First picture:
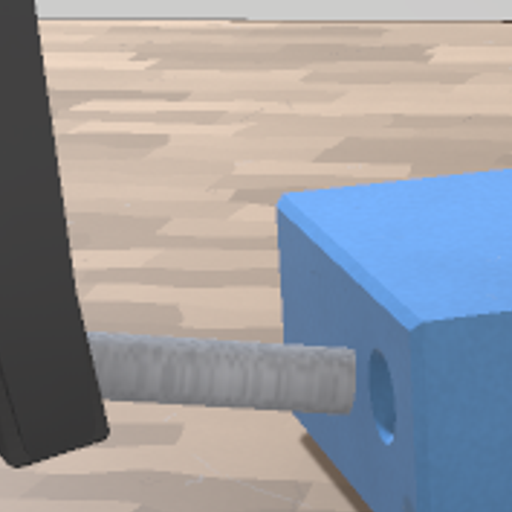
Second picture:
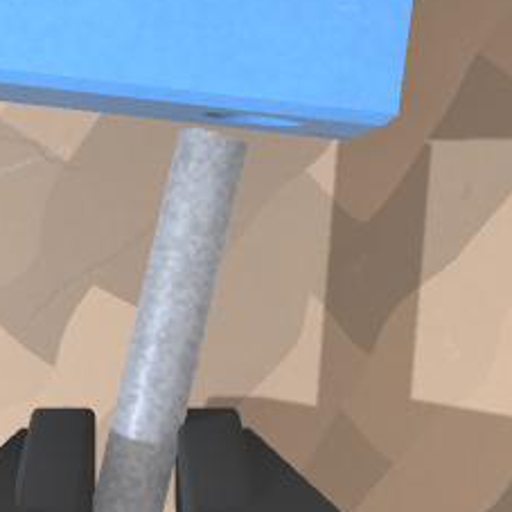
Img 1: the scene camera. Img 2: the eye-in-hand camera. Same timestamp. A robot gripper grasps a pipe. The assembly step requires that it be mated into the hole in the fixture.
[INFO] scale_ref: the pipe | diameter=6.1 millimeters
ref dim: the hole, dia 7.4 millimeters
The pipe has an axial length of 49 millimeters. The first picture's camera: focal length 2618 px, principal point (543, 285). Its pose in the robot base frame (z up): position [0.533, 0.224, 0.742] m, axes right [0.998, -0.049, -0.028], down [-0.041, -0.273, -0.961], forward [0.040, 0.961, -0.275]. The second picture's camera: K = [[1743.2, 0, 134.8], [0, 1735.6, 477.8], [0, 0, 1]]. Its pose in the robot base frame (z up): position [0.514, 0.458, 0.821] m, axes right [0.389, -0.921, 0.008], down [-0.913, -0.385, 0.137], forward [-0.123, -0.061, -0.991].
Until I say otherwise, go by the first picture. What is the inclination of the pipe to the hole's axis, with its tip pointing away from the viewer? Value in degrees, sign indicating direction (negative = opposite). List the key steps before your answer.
If it were straight, the pipe would be seen about 76° from end-on
It's seen about 80° from end-on
Its tail end leans 80 - 76 = 4° away from the viewer, so its tip points toward the viewer
=> -4
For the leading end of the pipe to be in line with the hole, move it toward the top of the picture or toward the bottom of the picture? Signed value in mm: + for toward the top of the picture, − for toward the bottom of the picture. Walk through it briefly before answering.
Tip at (350, 381), hole at (382, 396)
Gap along the axis ≈ 2.1 mm
Pushed straight in, it lands at (372, 378)
Its miss has a component of 18.3 px toward the top of the picture
Scale that way ≈ 10.95 px/mm
Offset = 18.3 / 10.95 = 1.7 mm
=> -1.7
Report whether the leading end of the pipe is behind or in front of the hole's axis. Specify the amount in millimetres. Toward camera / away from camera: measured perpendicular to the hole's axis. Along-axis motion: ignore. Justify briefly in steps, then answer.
The first picture: tip at (350, 381), hole at (382, 396)
The second picture: tip at (213, 139), hole at (251, 119)
Let g be the gap along the axis, d the offset away from the first picture's camera, and s the offset downward in the first picture
s ≈ -1.7 mm
In the first picture it looks 2.7 mm out along the axis: 0.97 g + 0.25 d = 2.7
In the second picture it looks -3.0 mm across the axis (right is positive): -0.97 d + 0.26 s = -3.0
Solving: g = 2.1 mm, d = 2.6 mm
=> Behind, 2.6 mm
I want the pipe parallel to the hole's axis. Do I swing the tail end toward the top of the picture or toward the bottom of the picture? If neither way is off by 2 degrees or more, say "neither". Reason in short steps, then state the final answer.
Tip at (350, 381)
20 mm back along its center line: (131, 367)
If it were straight, that would be at (134, 410)
The difference has a component of 42.8 px toward the top of the picture
At about 11.18 px/mm, that's 42.8 / 11.18 = 3.8 mm
Its tail end leans asin(3.8 / 20) = 11° that way, so its tip points toward the bottom of the picture
=> Down
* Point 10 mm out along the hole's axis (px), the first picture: (275, 410)
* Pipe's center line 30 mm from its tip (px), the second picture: (134, 476)
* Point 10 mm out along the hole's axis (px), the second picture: (237, 234)
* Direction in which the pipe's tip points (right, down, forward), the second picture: [0.23, -0.97, 0.03]
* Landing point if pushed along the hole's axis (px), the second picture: (216, 114)
